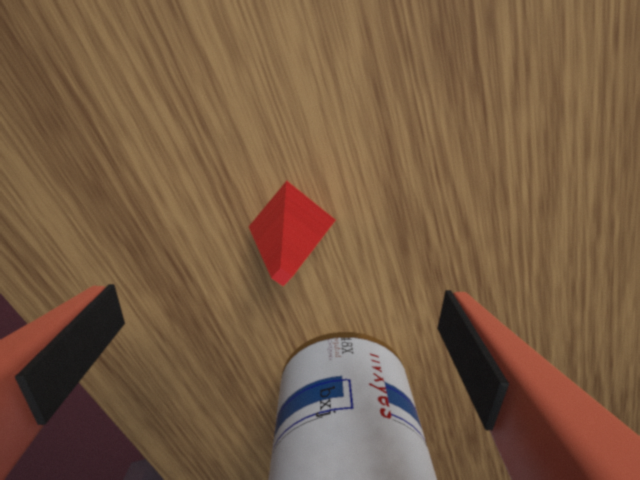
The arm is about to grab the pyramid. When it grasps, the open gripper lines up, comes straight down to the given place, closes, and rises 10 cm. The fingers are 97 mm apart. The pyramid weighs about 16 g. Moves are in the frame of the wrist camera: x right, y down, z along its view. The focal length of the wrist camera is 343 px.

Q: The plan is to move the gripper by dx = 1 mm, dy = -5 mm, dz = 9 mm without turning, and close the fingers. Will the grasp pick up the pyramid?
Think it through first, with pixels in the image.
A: Open fingertips: [138, 282] and [432, 287]
Their height above the table: 55 mm
Way in: clear.
Between the pads: nothing. They close 6 mm short of it.
Answer: No.

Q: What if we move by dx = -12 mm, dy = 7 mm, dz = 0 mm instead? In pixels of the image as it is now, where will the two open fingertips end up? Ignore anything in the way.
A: [82, 327] and [402, 332]

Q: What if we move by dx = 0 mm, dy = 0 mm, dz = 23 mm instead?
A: [157, 292] and [418, 296]

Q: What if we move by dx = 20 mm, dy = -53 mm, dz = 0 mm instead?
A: [188, 127] and [507, 134]

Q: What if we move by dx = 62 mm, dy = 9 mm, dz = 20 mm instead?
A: [326, 319] and [592, 323]
